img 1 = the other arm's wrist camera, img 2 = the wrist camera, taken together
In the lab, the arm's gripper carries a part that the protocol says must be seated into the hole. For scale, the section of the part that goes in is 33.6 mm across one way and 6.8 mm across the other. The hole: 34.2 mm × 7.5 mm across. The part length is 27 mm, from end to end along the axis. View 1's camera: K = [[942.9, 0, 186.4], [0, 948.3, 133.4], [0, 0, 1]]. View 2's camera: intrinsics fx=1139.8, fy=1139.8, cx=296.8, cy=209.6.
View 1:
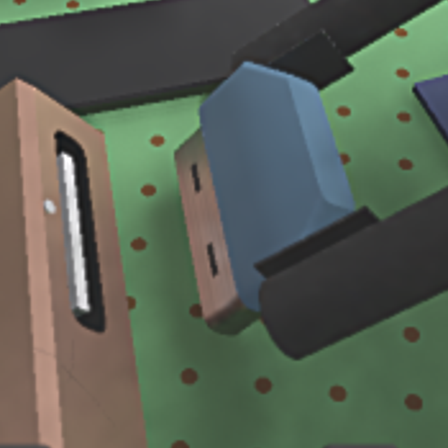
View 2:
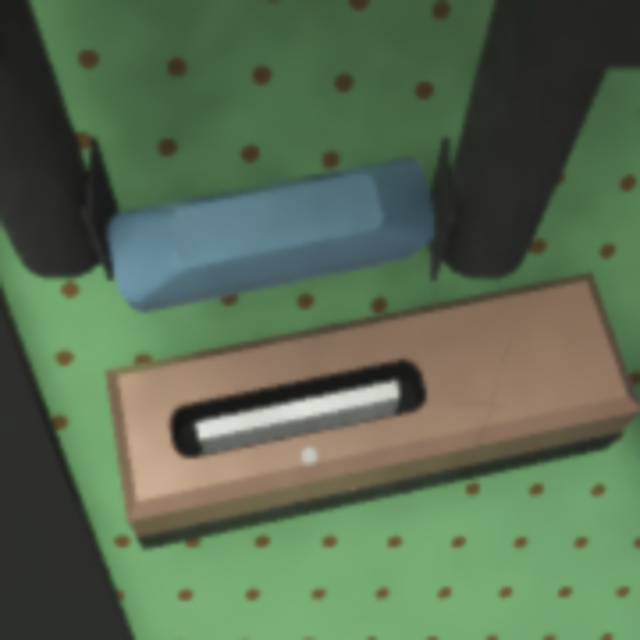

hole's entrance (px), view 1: (79, 225)
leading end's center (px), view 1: (204, 237)
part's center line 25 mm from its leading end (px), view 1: (312, 146)
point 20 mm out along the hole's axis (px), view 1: (187, 160)
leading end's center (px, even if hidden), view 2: (264, 255)
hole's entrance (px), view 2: (298, 408)
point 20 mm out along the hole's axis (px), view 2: (298, 358)
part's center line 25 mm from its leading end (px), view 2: (276, 221)
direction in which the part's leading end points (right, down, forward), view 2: [-0.08, 0.19, 0.98]
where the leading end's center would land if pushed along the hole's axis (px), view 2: (266, 284)
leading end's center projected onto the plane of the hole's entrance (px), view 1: (154, 264)

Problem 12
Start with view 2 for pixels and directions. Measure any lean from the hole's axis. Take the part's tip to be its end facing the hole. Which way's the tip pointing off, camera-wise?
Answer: Away from the camera.

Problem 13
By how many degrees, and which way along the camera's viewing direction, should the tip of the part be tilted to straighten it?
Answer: 16° toward the camera

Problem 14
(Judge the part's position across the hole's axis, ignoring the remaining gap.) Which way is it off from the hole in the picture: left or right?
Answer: Left

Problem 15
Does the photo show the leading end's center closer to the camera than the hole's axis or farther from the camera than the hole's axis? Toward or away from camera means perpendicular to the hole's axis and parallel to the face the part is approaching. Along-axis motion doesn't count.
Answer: farther

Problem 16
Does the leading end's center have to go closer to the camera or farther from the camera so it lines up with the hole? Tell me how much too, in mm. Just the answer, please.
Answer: closer, 17.8 mm

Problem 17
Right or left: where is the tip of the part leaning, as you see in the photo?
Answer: left

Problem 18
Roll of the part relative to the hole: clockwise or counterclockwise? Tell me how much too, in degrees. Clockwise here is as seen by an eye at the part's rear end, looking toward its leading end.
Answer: counterclockwise, 1 degree

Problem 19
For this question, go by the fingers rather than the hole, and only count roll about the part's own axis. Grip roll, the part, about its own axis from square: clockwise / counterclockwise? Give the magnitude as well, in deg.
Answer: counterclockwise, 12 degrees

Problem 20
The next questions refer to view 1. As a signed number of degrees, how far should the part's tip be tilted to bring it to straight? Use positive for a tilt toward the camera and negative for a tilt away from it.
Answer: +14°

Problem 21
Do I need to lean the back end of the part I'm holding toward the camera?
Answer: No.
